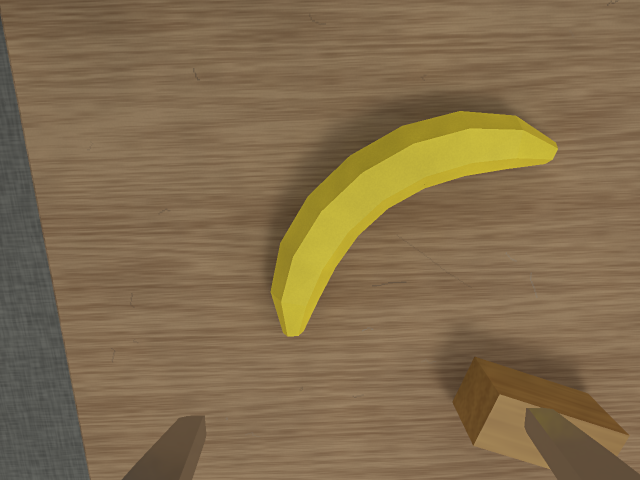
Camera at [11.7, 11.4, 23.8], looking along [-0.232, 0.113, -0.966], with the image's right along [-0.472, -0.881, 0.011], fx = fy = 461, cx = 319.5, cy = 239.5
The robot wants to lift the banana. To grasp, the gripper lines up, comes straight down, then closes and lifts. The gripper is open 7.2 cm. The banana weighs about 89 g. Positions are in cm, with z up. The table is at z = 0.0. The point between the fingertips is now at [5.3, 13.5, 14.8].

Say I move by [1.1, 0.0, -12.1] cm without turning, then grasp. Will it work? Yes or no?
No
